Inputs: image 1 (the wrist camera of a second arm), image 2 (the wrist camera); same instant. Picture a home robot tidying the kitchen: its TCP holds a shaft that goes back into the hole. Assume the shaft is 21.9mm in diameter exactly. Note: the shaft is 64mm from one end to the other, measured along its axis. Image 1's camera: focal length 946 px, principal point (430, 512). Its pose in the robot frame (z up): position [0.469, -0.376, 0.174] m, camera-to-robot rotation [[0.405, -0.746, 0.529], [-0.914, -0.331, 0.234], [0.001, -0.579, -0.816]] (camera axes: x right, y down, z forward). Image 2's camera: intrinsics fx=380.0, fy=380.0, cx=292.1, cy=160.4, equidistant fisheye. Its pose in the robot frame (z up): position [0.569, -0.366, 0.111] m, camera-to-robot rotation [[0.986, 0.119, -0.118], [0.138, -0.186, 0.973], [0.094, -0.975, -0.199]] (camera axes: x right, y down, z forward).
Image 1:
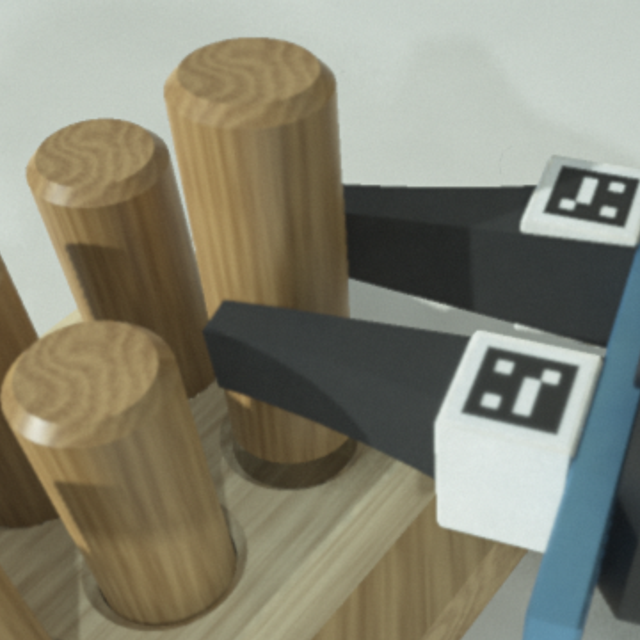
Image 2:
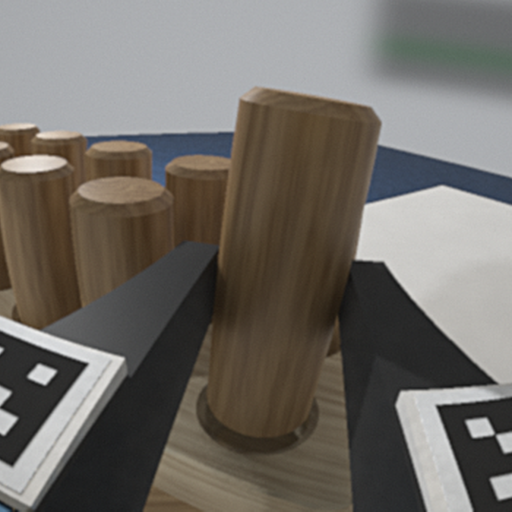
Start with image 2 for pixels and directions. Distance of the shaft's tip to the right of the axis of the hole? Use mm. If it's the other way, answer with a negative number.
0.0
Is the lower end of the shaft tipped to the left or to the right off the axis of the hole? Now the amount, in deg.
4° left
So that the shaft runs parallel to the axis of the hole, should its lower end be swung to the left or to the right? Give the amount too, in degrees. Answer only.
4° right
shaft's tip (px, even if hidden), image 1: (294, 425)
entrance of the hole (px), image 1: (294, 431)
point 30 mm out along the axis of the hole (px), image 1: (271, 304)
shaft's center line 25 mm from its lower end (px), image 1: (280, 313)
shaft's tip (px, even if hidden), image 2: (257, 403)
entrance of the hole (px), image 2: (257, 407)
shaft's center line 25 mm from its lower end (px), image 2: (274, 314)
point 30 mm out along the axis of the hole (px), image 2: (265, 297)
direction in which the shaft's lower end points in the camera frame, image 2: [-0.17, 0.97, 0.20]
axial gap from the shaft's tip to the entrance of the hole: 1.7 mm
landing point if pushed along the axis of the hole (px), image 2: (257, 408)
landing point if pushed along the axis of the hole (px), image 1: (295, 431)
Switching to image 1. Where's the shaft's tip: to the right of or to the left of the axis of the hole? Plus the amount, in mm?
0.2 mm right
